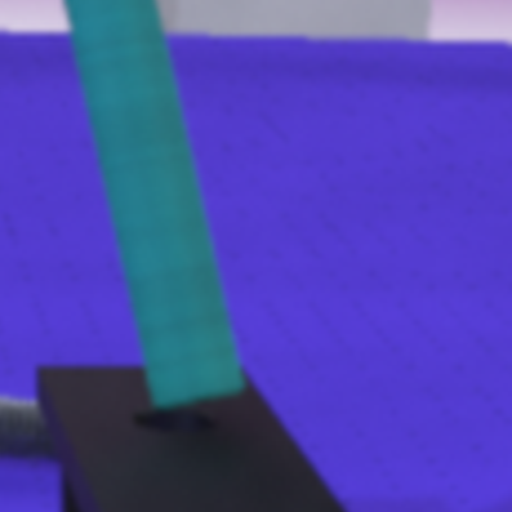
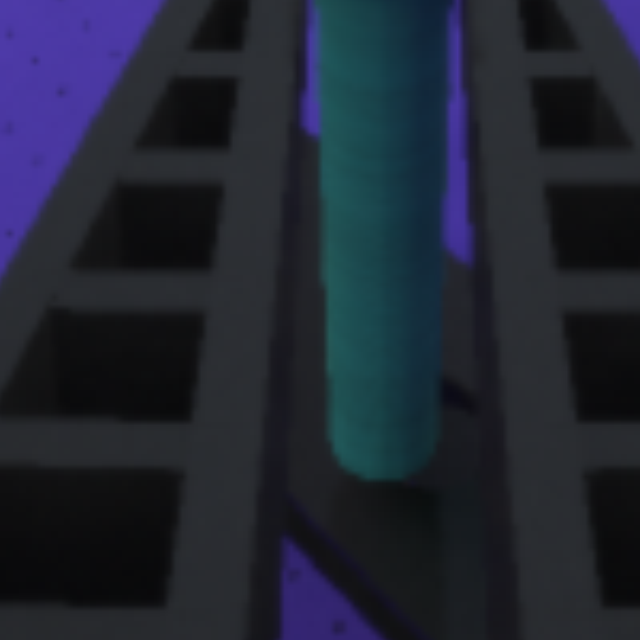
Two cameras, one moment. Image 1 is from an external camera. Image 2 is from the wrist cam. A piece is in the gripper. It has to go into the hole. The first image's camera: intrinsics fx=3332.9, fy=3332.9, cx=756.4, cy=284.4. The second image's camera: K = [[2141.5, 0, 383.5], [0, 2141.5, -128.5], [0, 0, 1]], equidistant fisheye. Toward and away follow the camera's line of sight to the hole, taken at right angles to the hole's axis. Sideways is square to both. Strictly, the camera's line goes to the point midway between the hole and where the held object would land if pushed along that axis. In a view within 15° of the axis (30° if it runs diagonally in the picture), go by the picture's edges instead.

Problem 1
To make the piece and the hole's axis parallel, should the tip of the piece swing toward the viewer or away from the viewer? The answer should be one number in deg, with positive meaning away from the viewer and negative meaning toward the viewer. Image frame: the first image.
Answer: 12
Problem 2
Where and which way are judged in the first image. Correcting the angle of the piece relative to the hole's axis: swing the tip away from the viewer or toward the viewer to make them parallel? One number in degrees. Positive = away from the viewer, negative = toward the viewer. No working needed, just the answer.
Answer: 12
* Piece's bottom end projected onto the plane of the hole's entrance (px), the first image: (200, 422)
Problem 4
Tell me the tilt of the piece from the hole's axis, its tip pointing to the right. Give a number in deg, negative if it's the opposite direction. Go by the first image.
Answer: 14
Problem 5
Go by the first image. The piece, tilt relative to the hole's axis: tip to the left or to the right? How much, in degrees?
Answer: 14° right
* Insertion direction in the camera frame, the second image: [0.31, 0.74, 0.60]
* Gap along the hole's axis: 3 mm
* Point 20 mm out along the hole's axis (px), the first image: (178, 273)
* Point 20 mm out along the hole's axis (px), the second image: (365, 305)
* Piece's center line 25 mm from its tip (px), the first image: (159, 219)
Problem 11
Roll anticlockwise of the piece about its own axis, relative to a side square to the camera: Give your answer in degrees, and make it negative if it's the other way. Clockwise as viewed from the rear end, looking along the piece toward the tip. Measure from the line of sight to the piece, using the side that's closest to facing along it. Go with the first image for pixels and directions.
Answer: -30
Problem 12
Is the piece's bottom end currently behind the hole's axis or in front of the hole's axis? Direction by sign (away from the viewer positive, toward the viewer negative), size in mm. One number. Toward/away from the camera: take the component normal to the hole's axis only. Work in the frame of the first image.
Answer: -2
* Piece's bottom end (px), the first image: (200, 401)
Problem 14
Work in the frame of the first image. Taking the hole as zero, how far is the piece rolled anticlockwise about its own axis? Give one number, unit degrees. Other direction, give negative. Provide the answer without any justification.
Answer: -37
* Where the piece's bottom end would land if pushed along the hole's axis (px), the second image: (393, 438)
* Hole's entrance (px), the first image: (174, 419)
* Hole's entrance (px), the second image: (430, 430)
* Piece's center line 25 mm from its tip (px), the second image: (383, 266)
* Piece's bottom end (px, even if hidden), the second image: (383, 421)
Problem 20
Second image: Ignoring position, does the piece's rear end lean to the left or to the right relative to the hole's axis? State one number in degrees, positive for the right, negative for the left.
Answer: 15
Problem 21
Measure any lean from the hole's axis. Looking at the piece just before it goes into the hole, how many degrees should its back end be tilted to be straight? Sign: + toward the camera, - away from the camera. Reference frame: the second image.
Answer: -11°
